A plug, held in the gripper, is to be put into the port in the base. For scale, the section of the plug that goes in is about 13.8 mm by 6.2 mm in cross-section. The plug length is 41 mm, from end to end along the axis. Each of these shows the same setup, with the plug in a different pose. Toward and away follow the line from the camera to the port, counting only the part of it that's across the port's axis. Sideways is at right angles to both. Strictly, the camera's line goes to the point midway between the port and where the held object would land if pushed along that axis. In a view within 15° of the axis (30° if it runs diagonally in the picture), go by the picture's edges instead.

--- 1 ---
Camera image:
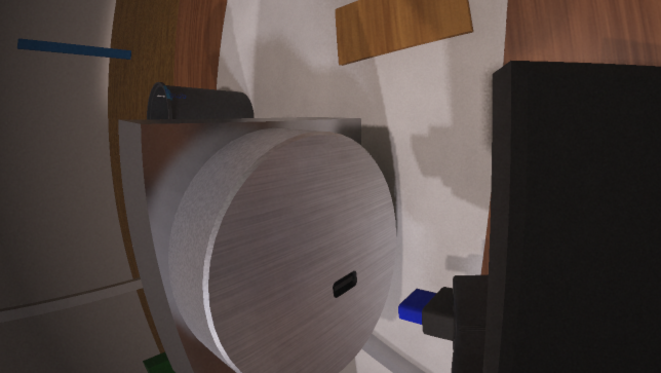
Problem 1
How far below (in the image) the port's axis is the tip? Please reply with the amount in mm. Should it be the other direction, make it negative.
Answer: 0.0

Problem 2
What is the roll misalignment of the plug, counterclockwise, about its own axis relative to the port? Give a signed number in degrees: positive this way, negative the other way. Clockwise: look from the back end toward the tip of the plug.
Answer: 0

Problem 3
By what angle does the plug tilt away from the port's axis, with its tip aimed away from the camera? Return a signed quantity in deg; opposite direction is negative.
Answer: 0

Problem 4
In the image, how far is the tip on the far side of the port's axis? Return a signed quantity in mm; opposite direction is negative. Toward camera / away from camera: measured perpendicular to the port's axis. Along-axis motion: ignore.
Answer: 0.0
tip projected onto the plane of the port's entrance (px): (345, 284)

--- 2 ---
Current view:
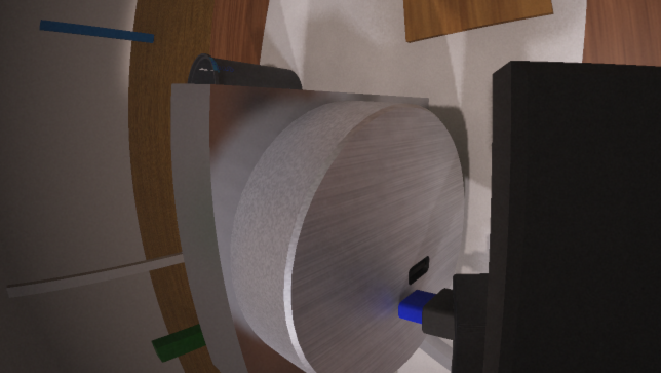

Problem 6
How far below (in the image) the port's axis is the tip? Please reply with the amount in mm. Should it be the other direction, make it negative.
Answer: 12.3

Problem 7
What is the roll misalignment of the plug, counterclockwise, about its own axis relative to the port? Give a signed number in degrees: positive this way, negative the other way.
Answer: -5

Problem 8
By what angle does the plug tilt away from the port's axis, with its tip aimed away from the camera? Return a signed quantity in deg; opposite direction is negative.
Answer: -1

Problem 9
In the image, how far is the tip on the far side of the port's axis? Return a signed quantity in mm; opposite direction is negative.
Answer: -1.9
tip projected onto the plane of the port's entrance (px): (406, 302)

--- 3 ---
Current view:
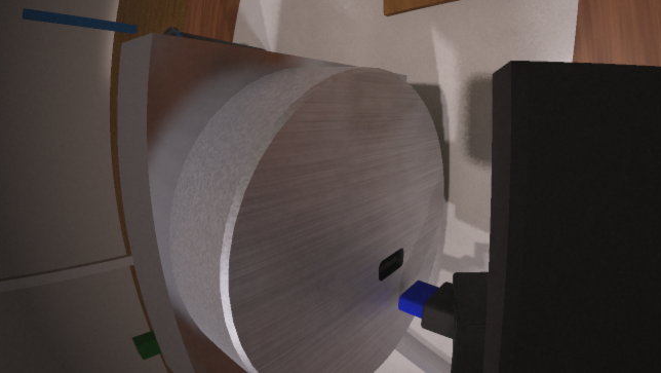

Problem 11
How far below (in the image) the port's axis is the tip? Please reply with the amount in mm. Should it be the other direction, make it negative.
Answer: 7.8

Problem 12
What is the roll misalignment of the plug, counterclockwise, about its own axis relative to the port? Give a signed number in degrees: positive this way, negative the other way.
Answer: 0

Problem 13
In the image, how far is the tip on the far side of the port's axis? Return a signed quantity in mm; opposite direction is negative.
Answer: 13.8
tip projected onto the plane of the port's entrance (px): (402, 292)

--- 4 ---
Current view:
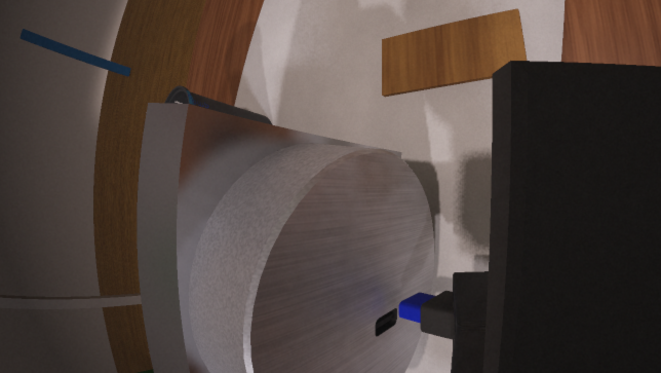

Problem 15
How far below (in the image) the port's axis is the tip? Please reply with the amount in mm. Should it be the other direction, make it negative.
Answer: -8.2

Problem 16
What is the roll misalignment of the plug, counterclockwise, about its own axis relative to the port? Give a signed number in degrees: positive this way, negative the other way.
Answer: 1

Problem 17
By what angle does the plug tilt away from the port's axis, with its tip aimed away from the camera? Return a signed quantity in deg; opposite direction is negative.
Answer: 7

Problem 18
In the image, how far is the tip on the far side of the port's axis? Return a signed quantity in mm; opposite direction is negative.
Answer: 4.9
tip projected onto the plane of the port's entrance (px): (399, 301)
